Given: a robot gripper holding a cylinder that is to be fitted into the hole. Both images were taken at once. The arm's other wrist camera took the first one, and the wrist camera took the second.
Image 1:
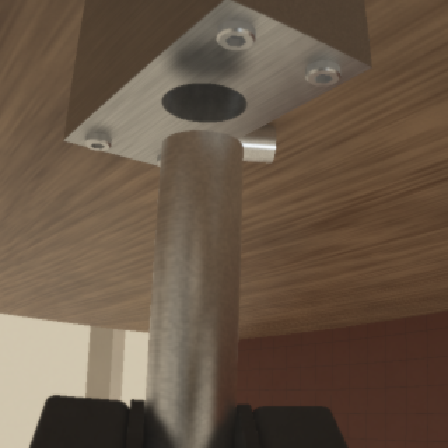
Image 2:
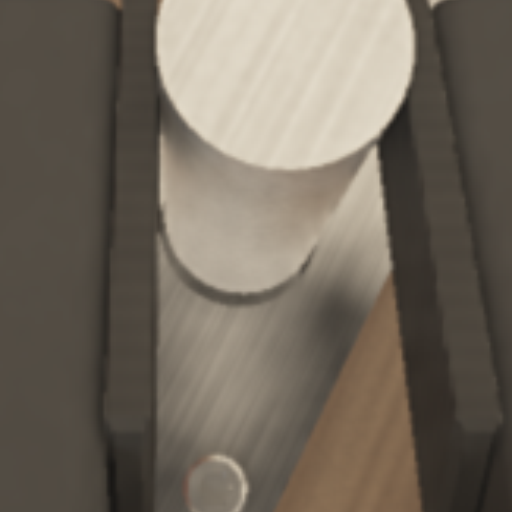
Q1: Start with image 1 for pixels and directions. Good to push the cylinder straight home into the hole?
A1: Yes. It's lined up and straight, so guide it straight in.
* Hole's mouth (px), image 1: [204, 104]
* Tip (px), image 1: [202, 147]
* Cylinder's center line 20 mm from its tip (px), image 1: [197, 264]
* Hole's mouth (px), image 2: [238, 224]
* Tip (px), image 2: [242, 213]
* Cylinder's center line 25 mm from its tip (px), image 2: [254, 161]
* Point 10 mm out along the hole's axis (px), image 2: [242, 208]
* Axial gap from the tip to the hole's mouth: 8.3 mm
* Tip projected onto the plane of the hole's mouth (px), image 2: [238, 226]
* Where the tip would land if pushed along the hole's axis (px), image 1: [204, 103]
